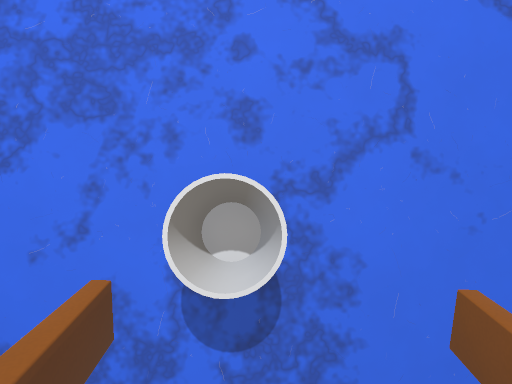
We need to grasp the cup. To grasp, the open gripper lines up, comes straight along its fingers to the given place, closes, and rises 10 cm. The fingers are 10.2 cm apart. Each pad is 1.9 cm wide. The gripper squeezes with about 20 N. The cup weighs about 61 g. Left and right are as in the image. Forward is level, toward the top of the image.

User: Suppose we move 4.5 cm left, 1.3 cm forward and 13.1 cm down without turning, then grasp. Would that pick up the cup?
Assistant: No.

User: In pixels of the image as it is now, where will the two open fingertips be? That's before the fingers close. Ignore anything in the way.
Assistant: (124, 240) and (275, 244)

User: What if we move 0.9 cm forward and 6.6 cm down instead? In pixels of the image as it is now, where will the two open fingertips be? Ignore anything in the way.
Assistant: (167, 256) and (375, 261)

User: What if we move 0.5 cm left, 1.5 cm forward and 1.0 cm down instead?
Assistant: (110, 257) and (417, 265)

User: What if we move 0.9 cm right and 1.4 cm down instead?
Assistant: (156, 300) and (456, 307)

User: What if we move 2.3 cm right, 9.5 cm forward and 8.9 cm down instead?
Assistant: (220, 102) and (396, 107)

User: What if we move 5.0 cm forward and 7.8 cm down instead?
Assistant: (174, 177) and (365, 182)
